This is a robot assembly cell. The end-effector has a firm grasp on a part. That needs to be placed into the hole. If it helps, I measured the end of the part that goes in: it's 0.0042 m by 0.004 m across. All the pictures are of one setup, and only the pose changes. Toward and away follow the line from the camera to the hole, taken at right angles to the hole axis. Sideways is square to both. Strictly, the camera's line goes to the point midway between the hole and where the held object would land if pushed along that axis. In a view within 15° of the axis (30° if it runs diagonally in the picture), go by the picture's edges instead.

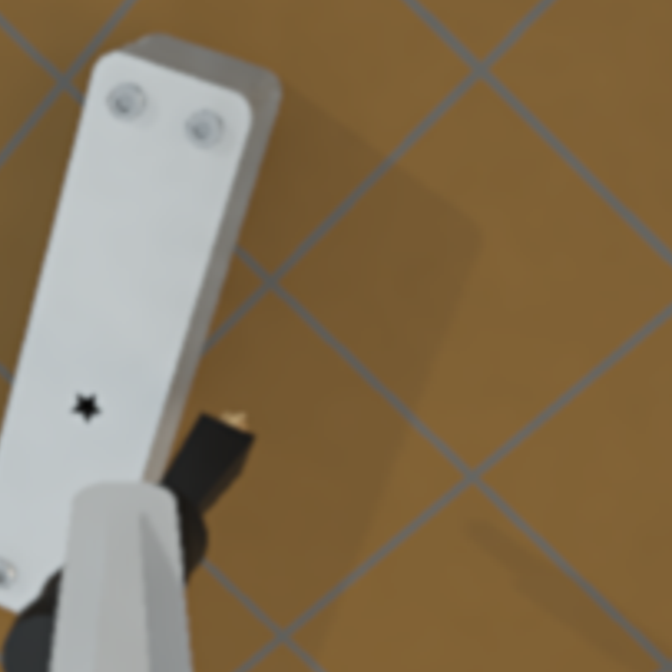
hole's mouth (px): (86, 407)

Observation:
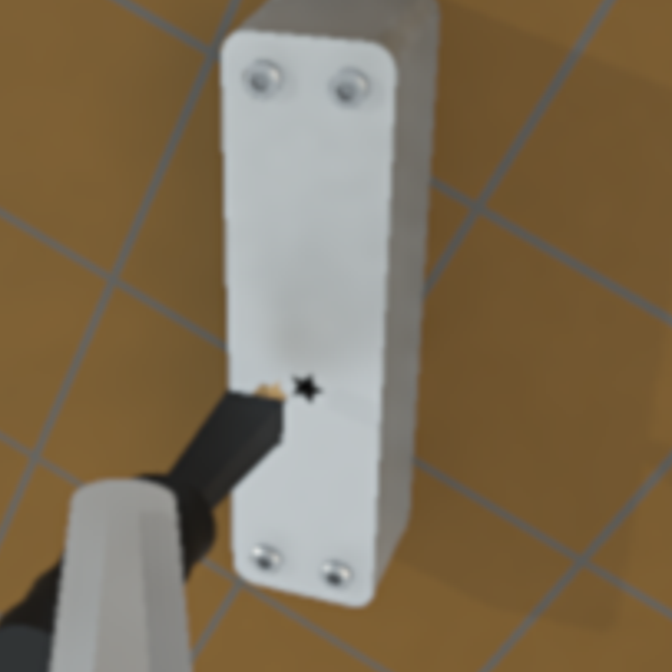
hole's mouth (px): (306, 388)

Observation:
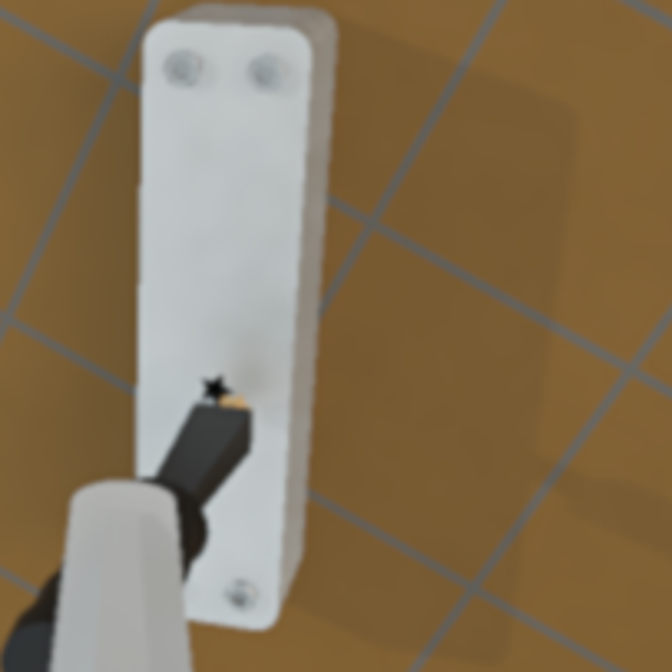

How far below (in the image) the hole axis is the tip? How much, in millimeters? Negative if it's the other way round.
0.9

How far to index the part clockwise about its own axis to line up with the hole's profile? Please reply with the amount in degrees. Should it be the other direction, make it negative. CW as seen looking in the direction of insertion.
0
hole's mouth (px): (215, 390)

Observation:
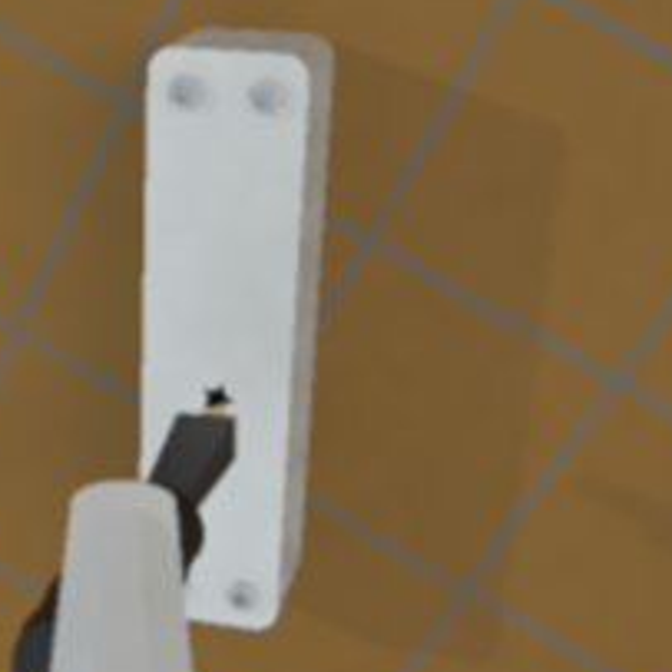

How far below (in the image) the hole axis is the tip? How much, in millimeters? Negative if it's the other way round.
-1.6
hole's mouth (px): (217, 399)

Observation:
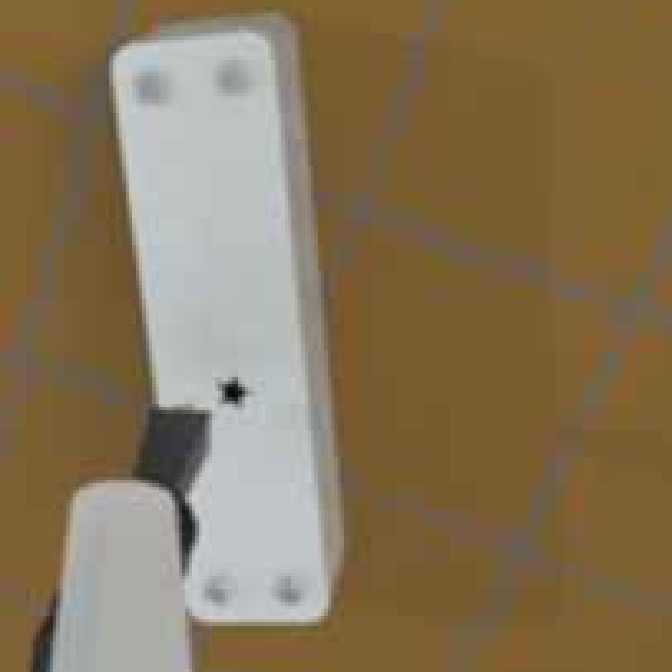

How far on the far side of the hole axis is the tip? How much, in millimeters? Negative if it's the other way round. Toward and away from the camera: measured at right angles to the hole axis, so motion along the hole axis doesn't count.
2.5
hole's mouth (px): (233, 392)

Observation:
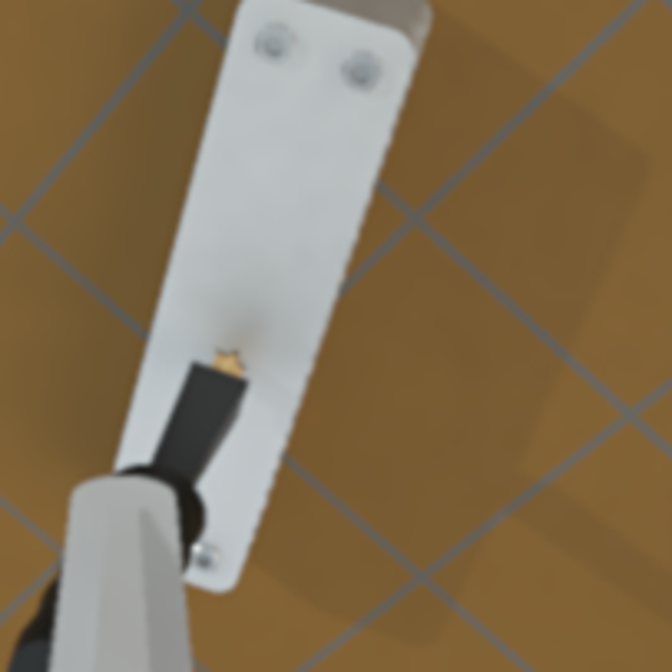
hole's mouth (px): (227, 364)

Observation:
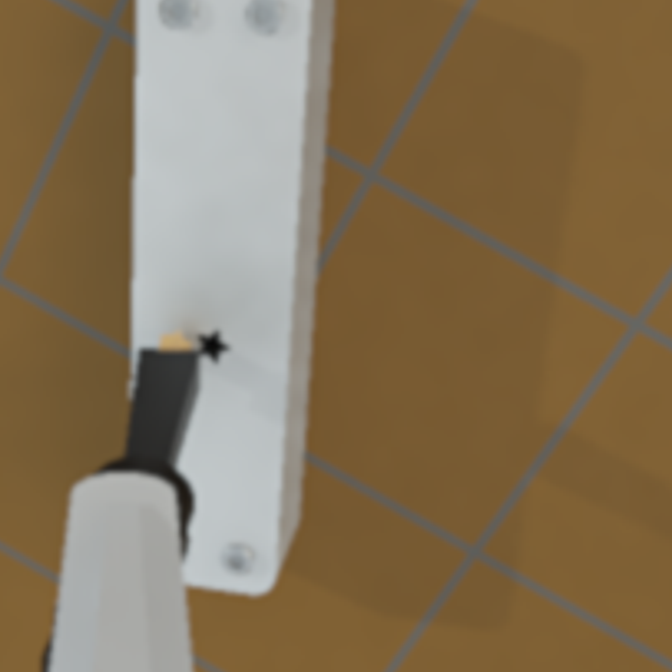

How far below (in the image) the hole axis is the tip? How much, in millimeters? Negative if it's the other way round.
-0.2

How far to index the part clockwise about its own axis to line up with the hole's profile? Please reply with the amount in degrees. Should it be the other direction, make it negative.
0
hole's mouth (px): (212, 346)

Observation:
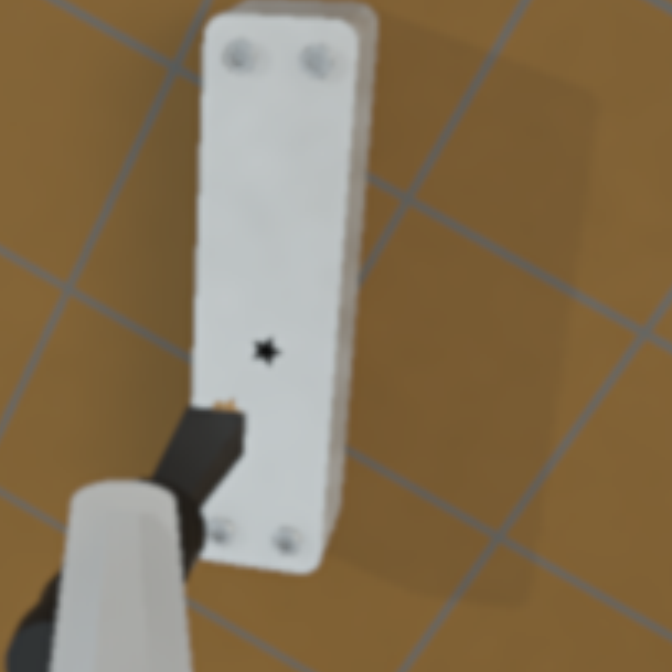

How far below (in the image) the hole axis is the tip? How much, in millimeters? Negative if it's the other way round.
0.0
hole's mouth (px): (265, 351)
